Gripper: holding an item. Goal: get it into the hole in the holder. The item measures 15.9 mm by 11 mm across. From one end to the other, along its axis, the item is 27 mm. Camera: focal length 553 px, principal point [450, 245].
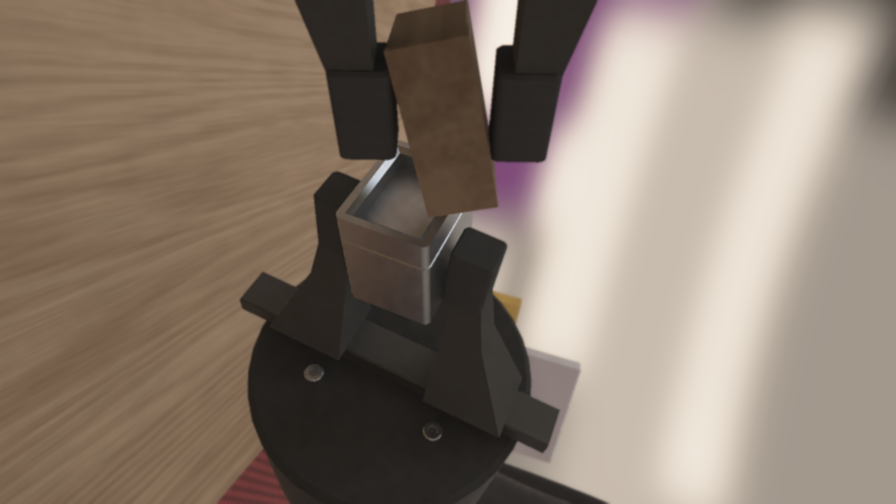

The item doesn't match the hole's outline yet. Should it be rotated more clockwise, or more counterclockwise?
It should be rotated more clockwise.
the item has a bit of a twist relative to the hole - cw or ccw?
ccw
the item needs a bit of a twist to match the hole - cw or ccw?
cw
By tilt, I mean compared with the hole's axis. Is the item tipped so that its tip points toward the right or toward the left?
Its tip points toward the right.
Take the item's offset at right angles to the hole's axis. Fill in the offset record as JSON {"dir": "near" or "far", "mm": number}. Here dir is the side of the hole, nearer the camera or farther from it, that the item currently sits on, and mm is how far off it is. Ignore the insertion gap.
{"dir": "near", "mm": 4.0}
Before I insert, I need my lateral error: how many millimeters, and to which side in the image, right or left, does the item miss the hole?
9.3 mm, right
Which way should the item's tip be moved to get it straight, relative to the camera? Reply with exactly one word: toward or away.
away
